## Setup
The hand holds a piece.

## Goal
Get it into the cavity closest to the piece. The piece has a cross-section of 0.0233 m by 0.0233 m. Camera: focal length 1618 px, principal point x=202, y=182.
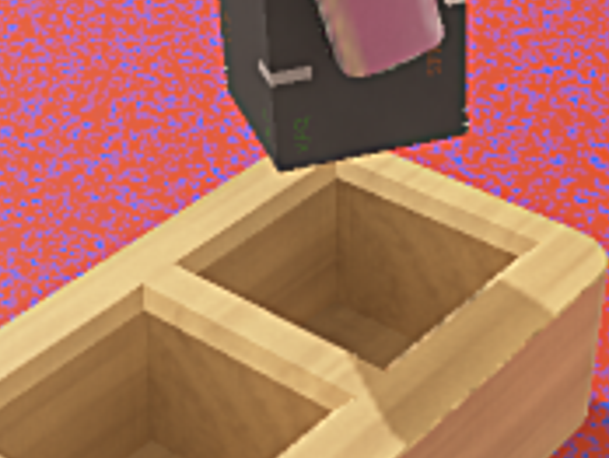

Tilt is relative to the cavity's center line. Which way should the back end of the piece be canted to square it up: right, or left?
It should be canted right.

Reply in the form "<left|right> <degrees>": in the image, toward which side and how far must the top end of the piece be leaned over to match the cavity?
right 4

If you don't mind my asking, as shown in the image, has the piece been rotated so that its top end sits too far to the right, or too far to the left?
Its top end sits 4° too far to the left.

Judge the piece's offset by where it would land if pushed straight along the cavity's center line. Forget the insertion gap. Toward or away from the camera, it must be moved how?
Away from the camera

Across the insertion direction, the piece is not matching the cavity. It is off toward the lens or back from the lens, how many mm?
Toward the lens, 3.8 mm.

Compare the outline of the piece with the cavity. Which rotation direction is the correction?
Counterclockwise

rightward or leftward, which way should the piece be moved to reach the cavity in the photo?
rightward

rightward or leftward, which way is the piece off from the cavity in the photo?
leftward

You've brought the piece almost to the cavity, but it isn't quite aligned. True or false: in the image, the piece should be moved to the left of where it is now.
False

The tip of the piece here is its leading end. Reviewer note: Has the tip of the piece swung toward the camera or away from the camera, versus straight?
The tip has swung 4° toward the camera.

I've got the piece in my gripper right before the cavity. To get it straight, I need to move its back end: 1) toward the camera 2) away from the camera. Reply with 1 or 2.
1
